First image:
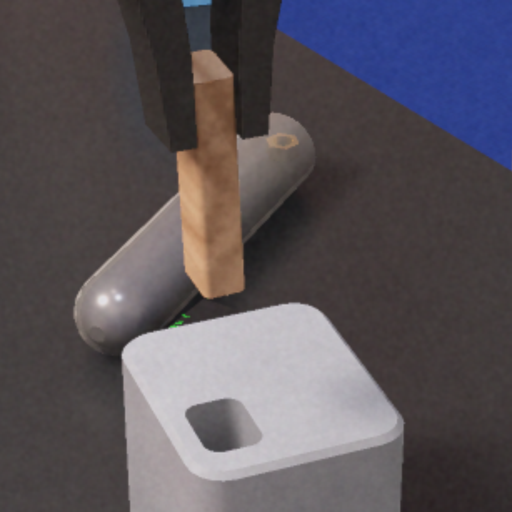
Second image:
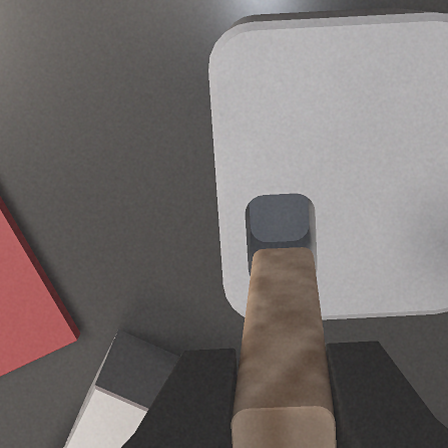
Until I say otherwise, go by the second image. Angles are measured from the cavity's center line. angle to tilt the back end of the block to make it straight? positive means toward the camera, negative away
-2°

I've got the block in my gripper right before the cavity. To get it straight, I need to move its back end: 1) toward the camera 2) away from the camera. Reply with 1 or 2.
2

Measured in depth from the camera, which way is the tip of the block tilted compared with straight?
Away from the camera

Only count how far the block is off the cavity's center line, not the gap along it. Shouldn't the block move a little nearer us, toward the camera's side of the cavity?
No
